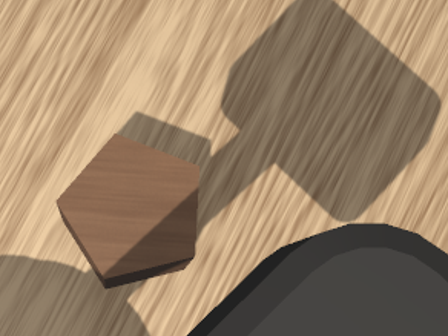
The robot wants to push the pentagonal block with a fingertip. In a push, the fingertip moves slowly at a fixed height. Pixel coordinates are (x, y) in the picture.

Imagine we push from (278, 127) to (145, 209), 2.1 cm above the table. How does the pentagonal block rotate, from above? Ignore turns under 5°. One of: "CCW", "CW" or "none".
none
